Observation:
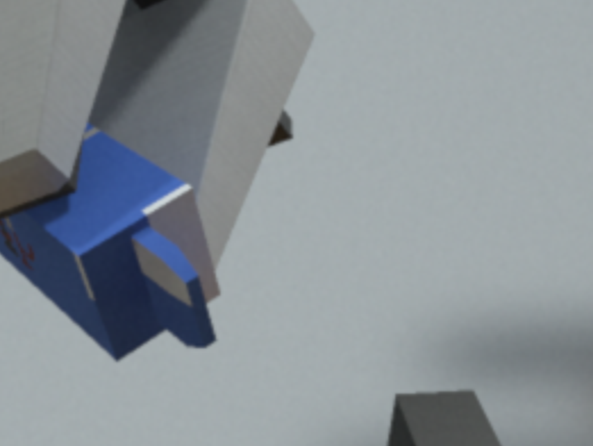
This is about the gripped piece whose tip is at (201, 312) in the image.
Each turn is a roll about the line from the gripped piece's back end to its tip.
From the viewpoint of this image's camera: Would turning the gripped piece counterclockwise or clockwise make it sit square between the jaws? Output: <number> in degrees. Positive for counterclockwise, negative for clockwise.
23.5
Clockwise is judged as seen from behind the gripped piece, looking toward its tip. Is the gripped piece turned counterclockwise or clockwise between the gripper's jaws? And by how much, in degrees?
23.5 deg counterclockwise
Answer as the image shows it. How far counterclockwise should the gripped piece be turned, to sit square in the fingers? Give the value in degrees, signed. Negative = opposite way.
23.5
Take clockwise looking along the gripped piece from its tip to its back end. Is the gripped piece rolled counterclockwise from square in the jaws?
no
